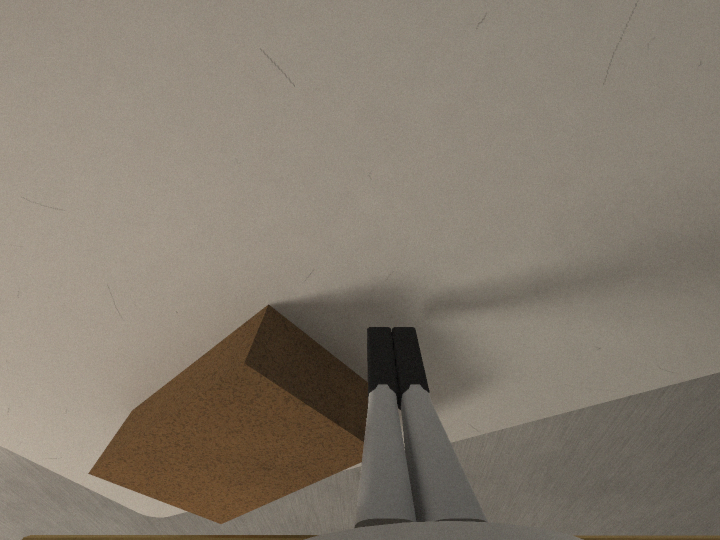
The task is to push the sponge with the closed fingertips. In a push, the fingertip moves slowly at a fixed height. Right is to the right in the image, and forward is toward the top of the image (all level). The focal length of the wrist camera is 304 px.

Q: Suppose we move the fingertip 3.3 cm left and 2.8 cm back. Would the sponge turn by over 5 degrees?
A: No
